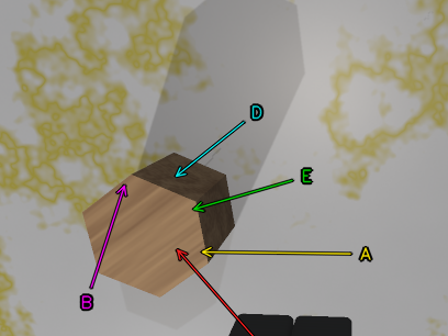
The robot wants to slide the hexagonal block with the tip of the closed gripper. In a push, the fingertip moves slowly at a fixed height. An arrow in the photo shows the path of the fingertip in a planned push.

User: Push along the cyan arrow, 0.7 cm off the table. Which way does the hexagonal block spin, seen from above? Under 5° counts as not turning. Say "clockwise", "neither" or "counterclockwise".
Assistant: counterclockwise
